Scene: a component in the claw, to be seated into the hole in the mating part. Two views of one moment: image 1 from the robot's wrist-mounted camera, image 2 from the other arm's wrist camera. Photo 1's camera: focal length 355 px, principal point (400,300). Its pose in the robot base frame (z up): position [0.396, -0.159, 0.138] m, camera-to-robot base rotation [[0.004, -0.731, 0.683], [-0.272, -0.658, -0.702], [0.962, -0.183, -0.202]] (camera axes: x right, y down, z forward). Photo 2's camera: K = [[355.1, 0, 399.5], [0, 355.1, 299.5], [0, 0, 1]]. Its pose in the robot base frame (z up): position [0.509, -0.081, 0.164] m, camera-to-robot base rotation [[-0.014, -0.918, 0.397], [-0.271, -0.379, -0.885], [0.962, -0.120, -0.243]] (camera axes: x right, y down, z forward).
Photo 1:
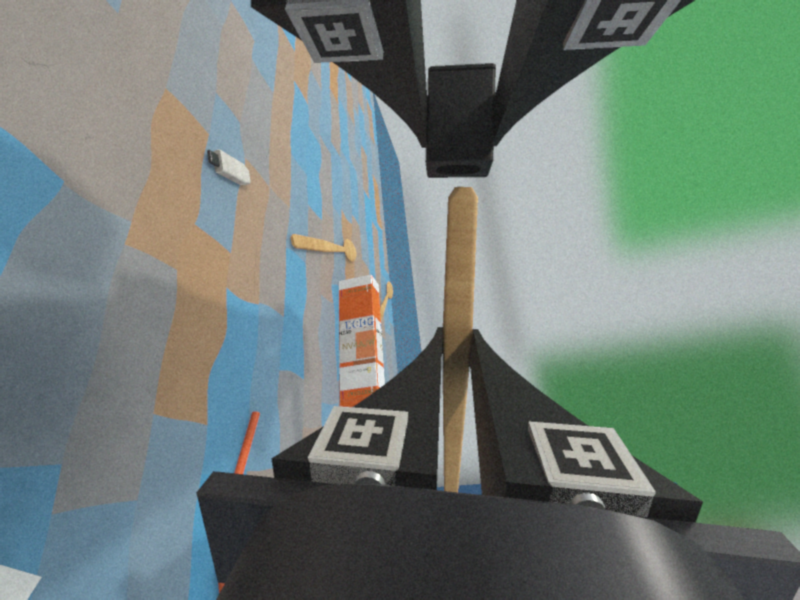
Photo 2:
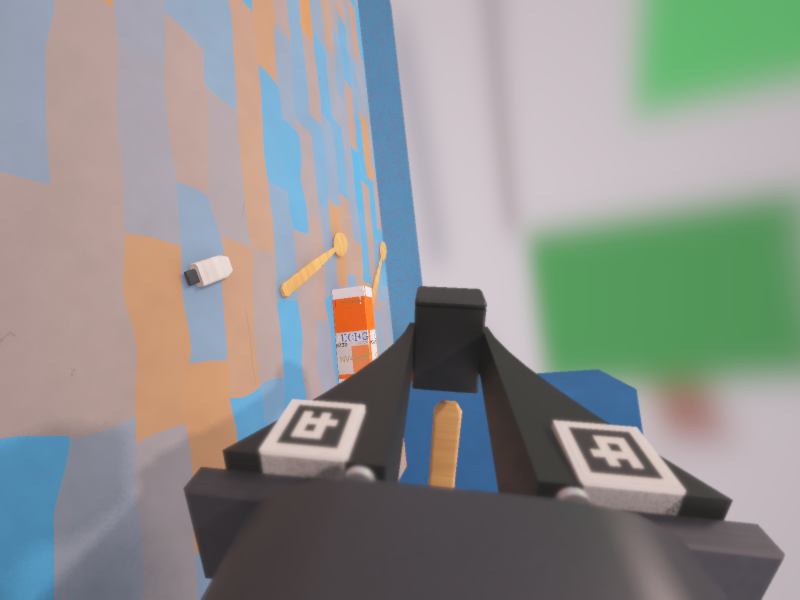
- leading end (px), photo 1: (463,187)
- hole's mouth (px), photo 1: (458,169)
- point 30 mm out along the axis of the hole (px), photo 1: (456,241)
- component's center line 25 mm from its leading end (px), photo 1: (460,248)
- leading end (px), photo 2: (448,402)
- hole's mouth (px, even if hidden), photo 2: (444,379)
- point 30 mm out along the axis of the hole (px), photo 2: (440,436)
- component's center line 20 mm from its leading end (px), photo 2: (445,440)
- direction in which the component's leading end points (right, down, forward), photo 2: [0.03, -0.95, -0.32]
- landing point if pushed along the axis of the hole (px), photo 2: (449,384)
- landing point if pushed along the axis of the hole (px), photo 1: (463,166)

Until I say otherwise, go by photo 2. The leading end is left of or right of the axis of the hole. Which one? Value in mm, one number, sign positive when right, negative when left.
2

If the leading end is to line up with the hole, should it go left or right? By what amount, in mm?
2 mm left

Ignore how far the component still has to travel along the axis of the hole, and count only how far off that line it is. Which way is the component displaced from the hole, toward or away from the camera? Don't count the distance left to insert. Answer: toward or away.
toward

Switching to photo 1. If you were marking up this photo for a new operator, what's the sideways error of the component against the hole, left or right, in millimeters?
Right, 2 mm

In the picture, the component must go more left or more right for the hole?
More left
